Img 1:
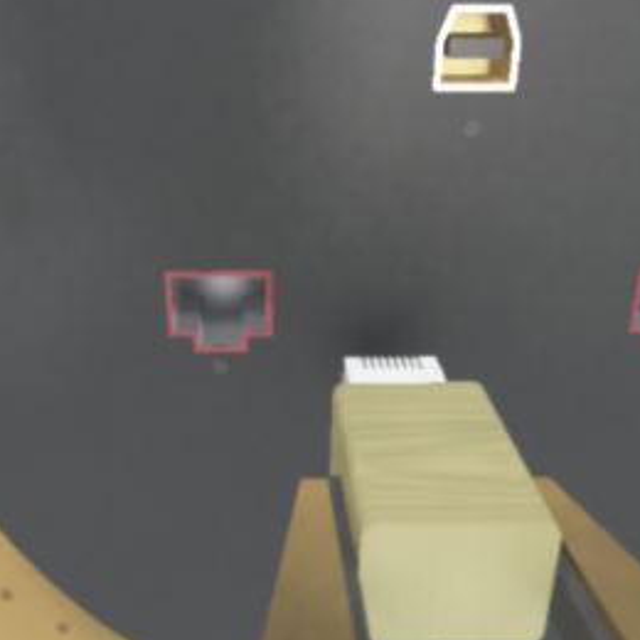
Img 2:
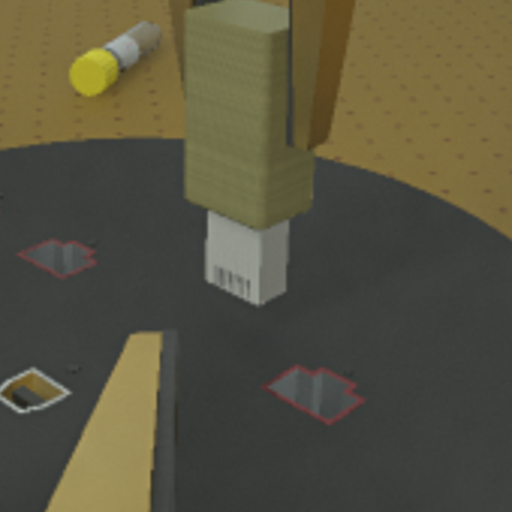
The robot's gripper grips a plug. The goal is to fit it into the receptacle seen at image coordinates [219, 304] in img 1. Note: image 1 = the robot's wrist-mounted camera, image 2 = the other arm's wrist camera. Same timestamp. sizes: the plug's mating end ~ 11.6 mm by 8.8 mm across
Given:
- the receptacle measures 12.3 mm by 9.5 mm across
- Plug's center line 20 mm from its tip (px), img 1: [410, 451]
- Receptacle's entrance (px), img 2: [312, 393]
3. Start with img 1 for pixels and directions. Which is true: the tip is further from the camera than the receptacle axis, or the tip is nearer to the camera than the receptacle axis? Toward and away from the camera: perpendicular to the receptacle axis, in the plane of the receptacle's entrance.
Further
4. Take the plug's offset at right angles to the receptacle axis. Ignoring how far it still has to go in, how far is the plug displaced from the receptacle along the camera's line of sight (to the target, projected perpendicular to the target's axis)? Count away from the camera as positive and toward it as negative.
+11.2 mm
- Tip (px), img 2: [245, 287]
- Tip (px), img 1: [387, 380]
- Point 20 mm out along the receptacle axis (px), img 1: [213, 360]
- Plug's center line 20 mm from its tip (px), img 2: [248, 175]
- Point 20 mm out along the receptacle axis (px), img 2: [321, 278]
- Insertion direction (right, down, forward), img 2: [-0.01, 0.84, 0.54]
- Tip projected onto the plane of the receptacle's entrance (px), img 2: [244, 320]
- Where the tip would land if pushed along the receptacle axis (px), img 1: [382, 362]
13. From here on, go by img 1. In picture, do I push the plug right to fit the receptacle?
No
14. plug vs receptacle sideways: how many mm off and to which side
20.5 mm, right
